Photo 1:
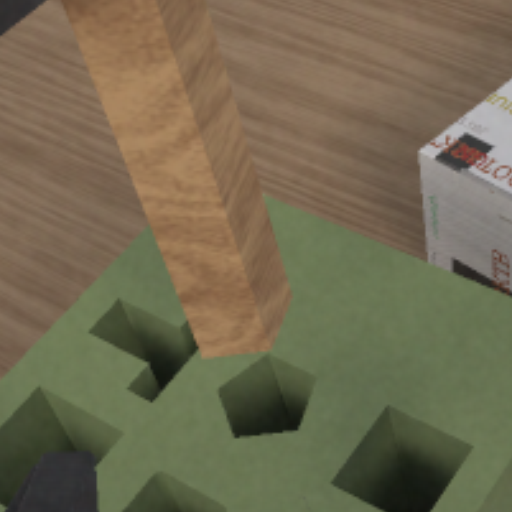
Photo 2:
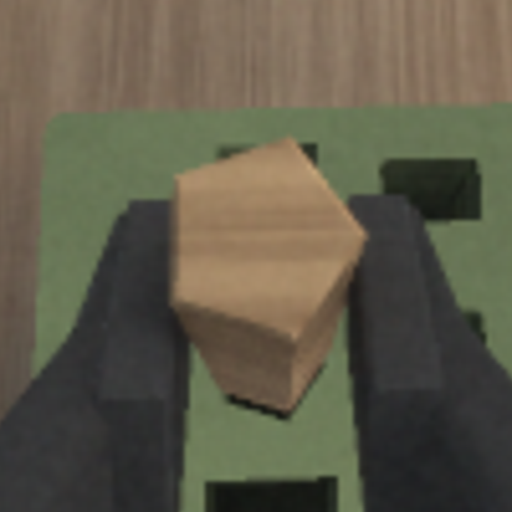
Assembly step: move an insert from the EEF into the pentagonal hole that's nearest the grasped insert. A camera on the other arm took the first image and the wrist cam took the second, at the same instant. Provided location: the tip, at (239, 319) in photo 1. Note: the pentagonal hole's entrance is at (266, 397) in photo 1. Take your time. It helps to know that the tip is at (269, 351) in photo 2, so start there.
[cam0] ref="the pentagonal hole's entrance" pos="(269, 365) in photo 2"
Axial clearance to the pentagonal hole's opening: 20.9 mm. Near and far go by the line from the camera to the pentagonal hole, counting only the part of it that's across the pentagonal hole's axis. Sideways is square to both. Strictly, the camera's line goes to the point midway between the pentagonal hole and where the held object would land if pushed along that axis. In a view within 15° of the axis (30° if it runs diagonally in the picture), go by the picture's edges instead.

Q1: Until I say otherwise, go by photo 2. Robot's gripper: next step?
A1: It's lined up and straight, so guide it straight in.
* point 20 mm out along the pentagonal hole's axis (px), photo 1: (240, 322)
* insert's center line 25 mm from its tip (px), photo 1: (200, 207)
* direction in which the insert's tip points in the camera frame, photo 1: [0.12, 0.69, 0.72]
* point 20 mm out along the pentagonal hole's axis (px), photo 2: (269, 353)
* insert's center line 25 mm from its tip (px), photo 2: (267, 333)
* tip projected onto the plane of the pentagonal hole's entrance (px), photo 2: (269, 364)
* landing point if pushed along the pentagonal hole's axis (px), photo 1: (267, 397)
